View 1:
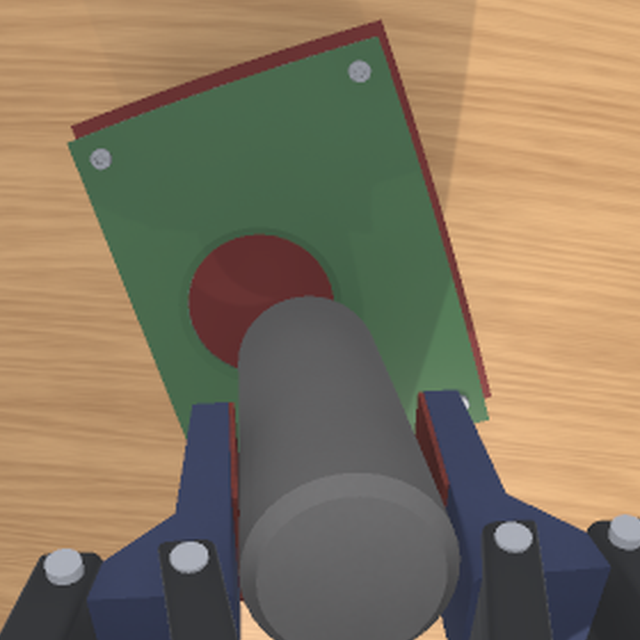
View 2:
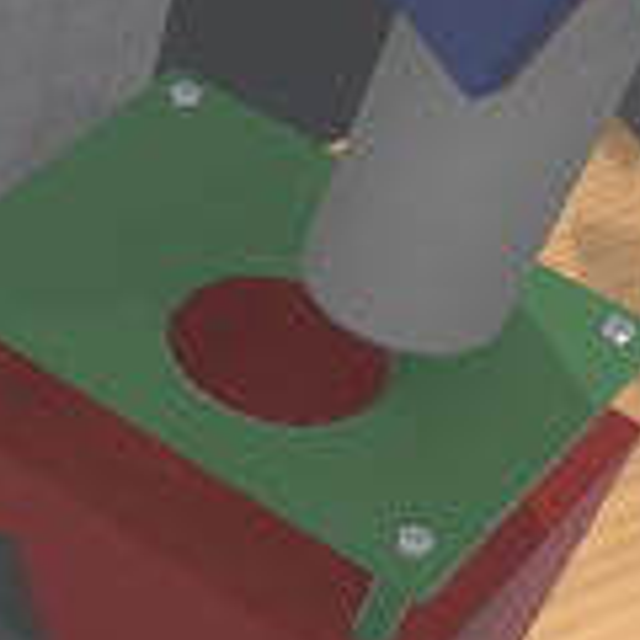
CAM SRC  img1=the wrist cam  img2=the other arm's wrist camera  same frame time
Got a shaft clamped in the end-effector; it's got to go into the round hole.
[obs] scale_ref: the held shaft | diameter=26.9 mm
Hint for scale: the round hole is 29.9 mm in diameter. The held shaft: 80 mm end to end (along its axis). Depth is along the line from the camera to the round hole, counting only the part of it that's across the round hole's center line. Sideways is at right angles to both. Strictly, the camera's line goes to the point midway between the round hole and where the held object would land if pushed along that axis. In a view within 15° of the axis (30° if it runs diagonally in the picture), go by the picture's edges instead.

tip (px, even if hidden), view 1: x=307, y=359
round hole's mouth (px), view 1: x=260, y=307
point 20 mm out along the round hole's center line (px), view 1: x=253, y=338
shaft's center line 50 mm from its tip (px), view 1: x=330, y=472
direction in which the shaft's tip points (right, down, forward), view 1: [0.03, -0.47, 0.88]
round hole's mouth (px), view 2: x=281, y=339
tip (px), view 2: x=397, y=296
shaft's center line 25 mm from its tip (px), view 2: x=472, y=132
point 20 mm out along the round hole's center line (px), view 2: x=322, y=221
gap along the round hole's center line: 9.8 mm
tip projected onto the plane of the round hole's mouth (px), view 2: x=374, y=352
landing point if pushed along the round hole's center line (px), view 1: x=307, y=343
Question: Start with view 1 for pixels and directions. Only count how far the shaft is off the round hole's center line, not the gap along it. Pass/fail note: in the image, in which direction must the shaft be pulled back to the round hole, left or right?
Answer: Left
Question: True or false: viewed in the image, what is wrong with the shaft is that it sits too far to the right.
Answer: True
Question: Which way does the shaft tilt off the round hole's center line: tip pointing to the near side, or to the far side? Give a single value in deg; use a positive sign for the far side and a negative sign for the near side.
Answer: +1.0
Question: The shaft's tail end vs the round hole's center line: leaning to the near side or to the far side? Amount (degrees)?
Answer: near side, 1.0°
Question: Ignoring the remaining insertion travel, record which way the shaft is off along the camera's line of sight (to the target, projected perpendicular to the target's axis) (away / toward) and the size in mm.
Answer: Away, 6.6 mm
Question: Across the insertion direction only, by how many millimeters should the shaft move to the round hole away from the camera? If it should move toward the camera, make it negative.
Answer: -6.6 mm
